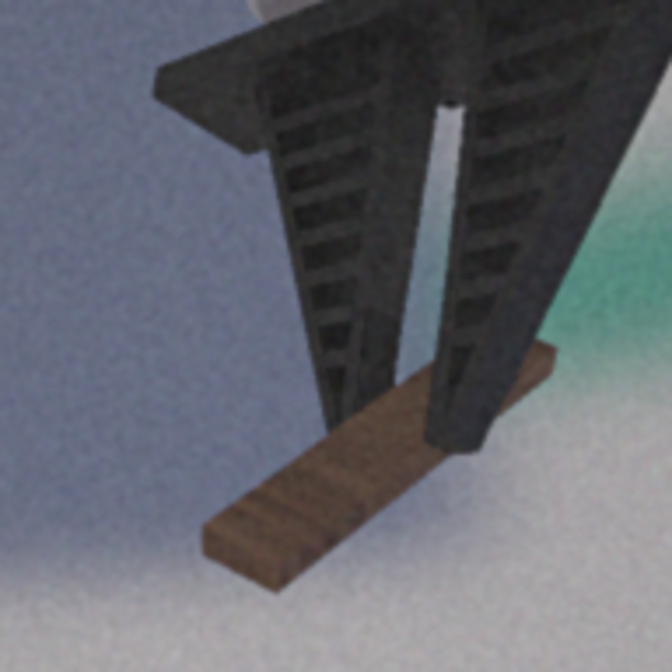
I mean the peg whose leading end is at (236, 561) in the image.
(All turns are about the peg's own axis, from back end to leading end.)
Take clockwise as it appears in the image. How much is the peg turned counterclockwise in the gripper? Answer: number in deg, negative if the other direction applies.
-29
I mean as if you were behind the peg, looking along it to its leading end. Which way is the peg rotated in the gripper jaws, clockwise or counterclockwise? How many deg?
29° counterclockwise
